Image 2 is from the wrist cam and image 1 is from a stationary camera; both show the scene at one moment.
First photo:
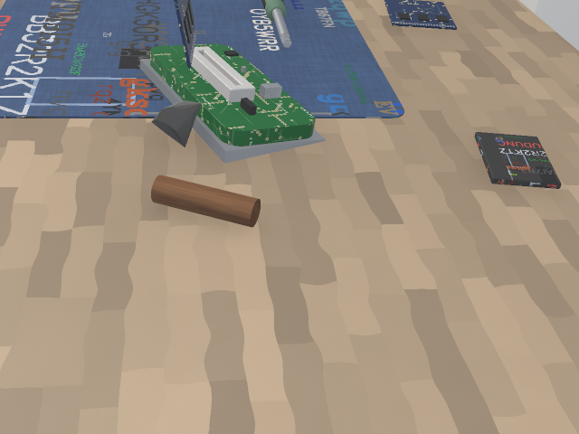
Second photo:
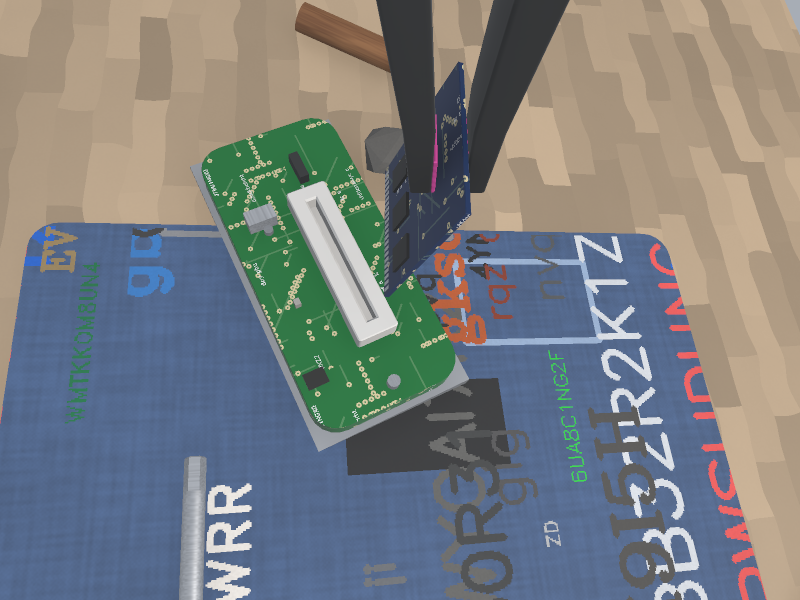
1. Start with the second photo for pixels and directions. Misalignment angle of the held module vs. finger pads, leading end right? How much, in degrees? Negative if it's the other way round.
-22

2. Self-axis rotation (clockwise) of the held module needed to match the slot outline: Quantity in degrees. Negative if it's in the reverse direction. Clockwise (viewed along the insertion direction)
-27

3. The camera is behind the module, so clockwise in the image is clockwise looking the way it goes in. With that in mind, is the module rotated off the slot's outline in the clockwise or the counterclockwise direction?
It's rotated off in the clockwise direction.

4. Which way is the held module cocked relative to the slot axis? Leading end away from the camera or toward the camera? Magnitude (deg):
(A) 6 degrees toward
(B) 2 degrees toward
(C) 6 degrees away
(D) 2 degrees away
B

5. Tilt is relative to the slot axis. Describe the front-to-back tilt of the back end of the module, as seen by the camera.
Leaning away from the camera

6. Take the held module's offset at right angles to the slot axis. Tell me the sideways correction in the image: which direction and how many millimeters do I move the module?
Left, 14.0 mm

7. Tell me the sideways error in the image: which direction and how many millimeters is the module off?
Right, 14.0 mm

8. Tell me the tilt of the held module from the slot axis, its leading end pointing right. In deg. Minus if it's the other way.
-15

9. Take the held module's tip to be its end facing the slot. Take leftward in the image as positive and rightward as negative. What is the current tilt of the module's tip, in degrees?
15°

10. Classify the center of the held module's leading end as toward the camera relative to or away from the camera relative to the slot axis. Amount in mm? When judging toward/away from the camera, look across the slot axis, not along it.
away, 7.1 mm

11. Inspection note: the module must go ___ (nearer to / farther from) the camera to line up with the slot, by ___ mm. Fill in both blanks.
Nearer to, 7.1 mm
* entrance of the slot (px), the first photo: (219, 66)
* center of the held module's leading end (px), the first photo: (192, 51)
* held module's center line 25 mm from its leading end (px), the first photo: (182, 3)
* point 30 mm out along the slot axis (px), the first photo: (225, 11)
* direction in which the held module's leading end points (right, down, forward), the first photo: [0.11, 0.82, 0.56]
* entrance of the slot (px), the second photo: (340, 256)
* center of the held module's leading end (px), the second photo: (386, 232)
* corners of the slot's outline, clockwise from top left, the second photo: (306, 200), (315, 197), (376, 316), (367, 320)
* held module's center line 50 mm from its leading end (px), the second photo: (453, 147)
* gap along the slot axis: 8.7 mm
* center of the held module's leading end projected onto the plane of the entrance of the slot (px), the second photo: (384, 243)
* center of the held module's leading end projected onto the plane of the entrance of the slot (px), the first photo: (191, 67)

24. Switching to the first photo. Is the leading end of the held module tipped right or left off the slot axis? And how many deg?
right, 15 degrees
